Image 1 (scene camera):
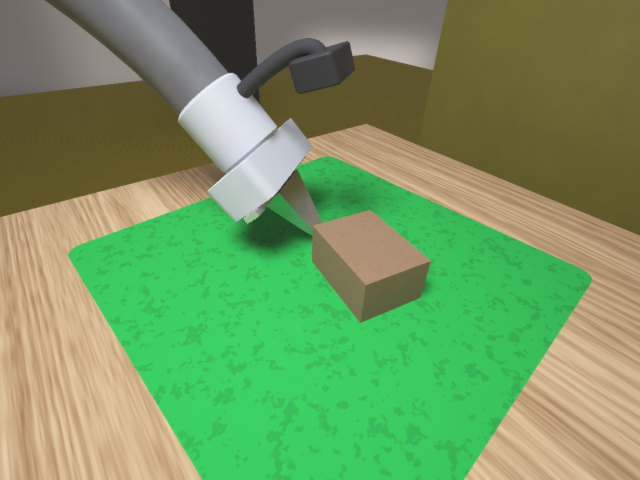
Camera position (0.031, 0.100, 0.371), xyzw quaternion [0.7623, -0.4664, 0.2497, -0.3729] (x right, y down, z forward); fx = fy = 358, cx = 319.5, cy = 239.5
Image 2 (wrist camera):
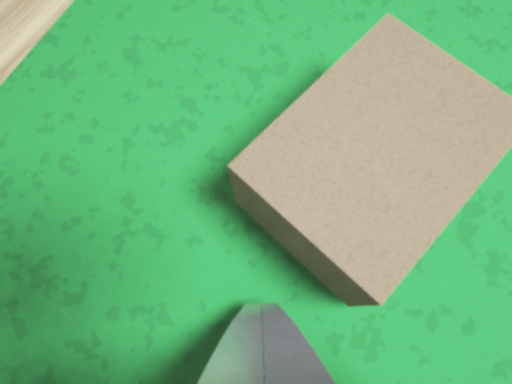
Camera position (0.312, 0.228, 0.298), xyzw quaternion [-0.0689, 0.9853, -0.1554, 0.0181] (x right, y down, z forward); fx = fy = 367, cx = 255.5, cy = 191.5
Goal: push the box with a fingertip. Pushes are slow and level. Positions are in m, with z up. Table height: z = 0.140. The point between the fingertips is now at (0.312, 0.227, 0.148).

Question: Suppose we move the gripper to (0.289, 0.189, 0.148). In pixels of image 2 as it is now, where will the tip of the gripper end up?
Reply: (329, 220)

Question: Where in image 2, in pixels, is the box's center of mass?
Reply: (367, 163)

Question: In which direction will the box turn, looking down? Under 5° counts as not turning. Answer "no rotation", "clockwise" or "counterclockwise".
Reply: no rotation

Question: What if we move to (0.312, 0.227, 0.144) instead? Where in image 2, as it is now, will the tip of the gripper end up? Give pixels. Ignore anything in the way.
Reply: (261, 308)
